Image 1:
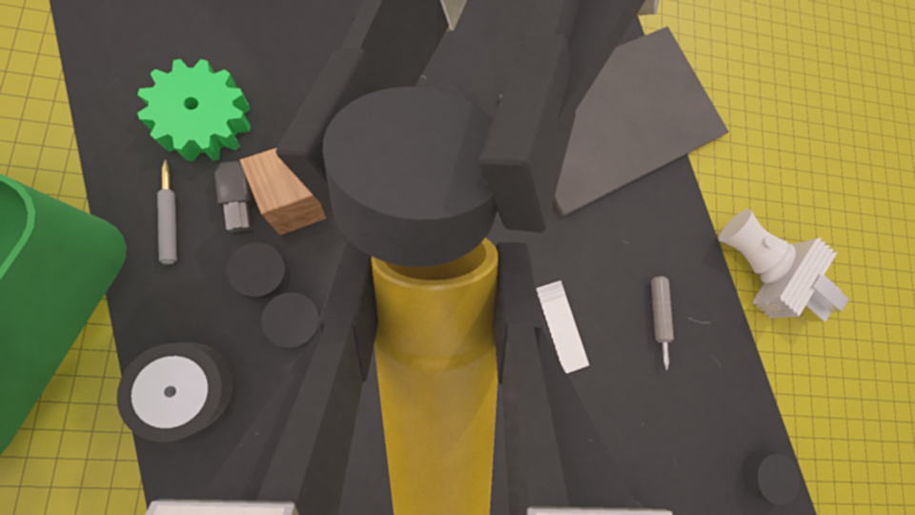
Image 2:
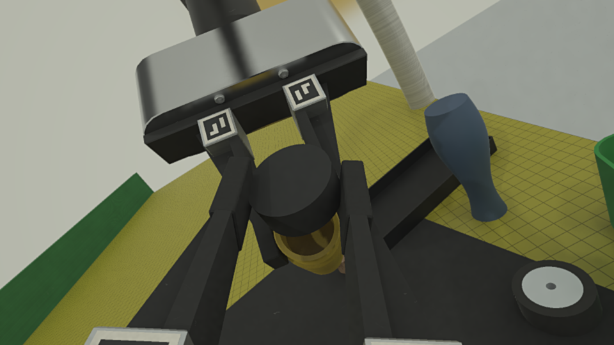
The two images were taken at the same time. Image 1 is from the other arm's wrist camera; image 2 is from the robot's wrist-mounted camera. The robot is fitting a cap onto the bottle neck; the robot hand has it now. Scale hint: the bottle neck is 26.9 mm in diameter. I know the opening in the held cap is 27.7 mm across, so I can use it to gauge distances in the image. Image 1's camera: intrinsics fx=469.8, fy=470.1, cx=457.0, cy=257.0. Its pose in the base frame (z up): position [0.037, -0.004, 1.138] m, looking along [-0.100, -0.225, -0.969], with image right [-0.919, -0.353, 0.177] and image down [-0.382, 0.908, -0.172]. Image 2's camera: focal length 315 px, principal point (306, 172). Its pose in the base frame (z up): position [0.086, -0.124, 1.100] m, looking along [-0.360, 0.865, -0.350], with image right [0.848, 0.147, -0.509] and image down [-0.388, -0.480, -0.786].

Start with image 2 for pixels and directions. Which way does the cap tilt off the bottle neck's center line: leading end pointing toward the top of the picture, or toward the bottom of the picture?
Down

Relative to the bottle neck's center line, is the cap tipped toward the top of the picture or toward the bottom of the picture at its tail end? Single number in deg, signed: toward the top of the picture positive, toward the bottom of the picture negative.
21

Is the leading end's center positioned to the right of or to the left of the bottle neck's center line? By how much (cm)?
0.0 cm

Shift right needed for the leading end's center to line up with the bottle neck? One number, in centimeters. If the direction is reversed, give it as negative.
0.0

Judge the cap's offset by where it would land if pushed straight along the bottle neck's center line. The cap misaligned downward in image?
No

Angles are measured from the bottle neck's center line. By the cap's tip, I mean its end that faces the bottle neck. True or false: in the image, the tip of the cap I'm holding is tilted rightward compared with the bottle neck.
True

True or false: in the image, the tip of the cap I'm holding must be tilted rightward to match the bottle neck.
False
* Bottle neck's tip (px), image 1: (434, 251)
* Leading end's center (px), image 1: (415, 199)
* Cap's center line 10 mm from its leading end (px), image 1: (418, 160)
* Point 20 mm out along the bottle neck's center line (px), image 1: (432, 162)
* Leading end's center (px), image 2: (302, 199)
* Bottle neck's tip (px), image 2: (306, 227)
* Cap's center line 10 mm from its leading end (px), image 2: (291, 183)
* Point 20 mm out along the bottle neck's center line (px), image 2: (300, 217)
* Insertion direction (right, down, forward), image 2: [0.10, 0.33, 0.94]
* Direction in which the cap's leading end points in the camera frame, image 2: [0.36, 0.62, 0.70]
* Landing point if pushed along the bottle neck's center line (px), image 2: (306, 209)
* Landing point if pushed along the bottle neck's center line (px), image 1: (419, 268)

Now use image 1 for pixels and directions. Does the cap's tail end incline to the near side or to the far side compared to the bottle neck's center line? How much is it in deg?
26° to the near side

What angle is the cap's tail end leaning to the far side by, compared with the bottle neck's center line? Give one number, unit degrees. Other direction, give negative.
-26
